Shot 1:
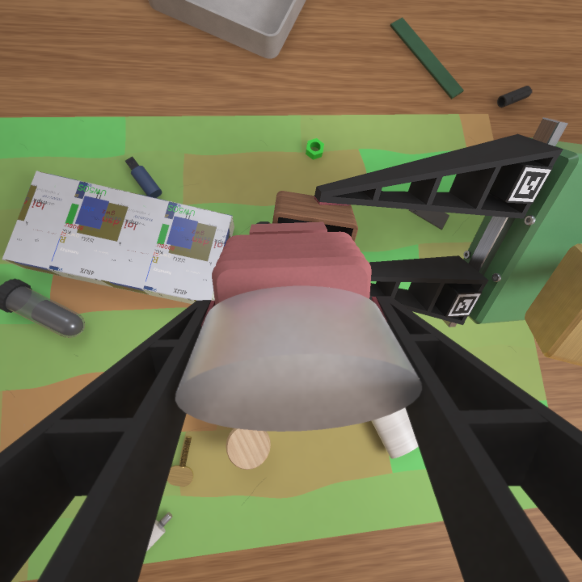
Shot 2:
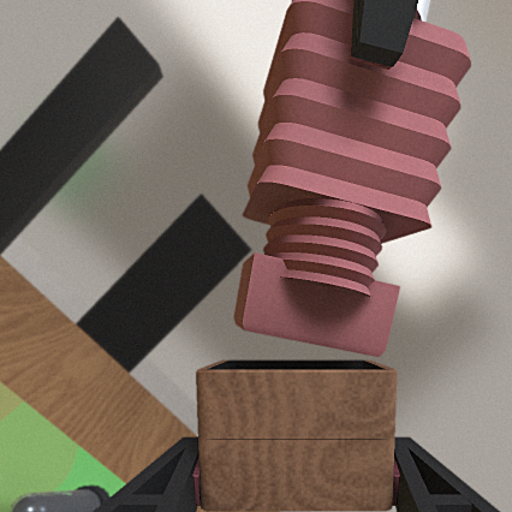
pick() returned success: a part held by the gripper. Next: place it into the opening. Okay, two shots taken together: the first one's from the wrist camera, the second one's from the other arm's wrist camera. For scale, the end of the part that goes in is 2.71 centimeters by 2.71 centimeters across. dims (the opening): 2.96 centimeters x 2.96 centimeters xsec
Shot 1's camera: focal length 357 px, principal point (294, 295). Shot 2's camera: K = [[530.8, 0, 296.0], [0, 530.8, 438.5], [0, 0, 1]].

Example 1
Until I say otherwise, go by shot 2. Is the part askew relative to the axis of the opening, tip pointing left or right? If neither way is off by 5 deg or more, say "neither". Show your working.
Tip at (301, 339)
50 mm back along its center line: (354, 72)
If it were straight, that would be at (301, 69)
The difference has a component of 52.8 px right
At about 5.33 px/mm, that's 52.8 / 5.33 = 9.9 mm
Its back end leans asin(9.9 / 50) = 11° that way, so its tip points left
=> left

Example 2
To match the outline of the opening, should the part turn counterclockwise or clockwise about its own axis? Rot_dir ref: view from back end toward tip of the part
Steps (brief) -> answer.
Across its tip, its midline runs from (239, 327) to (359, 351)
Matched to the opening, that would run from (239, 326) to (361, 351)
So it's rolled about 10° counterclockwise
=> clockwise

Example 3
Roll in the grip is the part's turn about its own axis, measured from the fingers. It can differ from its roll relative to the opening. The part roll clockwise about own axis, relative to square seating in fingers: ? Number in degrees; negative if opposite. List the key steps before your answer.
Across its tip, its midline runs from (239, 327) to (359, 351)
Square in the fingers, that would run from (239, 327) to (359, 351)
So it's rolled about 0°
=> 0

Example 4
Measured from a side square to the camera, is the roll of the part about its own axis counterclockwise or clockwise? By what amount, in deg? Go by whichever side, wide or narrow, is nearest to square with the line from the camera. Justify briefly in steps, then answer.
Across its tip, its midline runs from (239, 327) to (359, 351)
Square to the camera, that would run from (239, 326) to (362, 352)
So it's rolled about 11° counterclockwise
=> counterclockwise, 11 deg

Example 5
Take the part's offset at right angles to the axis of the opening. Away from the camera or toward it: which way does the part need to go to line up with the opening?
toward

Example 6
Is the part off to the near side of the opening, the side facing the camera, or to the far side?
far

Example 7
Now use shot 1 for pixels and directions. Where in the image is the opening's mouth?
(309, 255)

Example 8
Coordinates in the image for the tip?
(288, 256)

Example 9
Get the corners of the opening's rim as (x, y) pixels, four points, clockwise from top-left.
(278, 216), (353, 228), (336, 290), (269, 280)

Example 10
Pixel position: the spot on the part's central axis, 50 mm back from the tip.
(293, 314)

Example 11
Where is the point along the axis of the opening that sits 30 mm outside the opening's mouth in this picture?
(311, 298)

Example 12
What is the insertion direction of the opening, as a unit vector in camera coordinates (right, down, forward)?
[0.01, -0.58, 0.81]

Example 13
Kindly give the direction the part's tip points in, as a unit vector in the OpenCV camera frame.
[-0.04, -0.41, 0.91]

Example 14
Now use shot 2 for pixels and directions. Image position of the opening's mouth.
(296, 364)

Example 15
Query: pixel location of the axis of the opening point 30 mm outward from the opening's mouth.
(296, 197)

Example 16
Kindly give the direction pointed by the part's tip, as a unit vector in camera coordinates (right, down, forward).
[-0.20, 0.96, 0.21]

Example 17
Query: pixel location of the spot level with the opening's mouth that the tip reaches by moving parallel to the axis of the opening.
(301, 361)

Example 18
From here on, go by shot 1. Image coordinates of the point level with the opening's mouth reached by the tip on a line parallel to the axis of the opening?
(288, 250)

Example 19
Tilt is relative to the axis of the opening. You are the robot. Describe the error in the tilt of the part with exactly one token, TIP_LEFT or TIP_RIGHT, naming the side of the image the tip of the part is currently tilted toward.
TIP_LEFT

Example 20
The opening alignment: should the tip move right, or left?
right

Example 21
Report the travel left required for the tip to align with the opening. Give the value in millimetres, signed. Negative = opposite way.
-8.4
